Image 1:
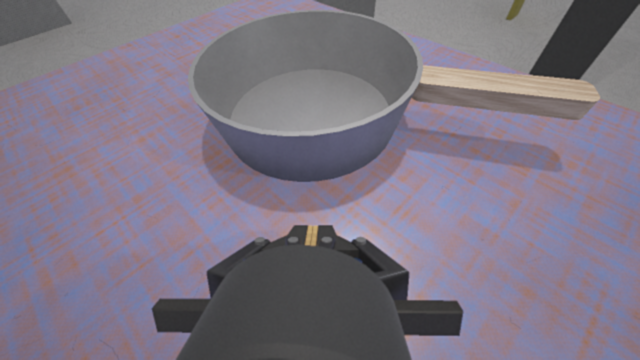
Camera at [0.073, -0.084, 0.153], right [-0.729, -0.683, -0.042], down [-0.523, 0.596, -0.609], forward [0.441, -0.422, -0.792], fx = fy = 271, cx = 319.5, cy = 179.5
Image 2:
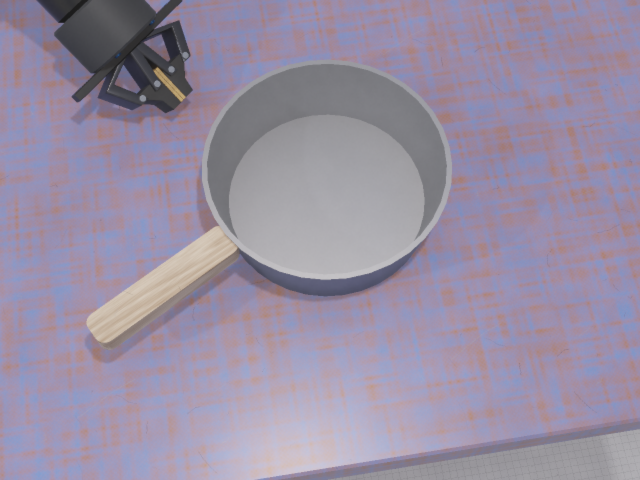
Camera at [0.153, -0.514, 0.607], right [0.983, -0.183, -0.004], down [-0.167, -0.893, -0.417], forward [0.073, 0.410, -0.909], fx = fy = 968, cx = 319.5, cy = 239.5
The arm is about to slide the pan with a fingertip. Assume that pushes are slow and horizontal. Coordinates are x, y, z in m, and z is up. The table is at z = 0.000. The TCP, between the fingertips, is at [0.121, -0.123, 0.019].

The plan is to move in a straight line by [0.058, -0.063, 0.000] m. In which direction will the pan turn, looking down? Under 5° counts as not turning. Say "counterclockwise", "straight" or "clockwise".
straight

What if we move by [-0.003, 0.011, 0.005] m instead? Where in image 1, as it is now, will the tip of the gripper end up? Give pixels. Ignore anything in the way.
[300, 257]

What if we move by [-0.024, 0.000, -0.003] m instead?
[348, 275]

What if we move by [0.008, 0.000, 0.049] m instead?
[292, 178]
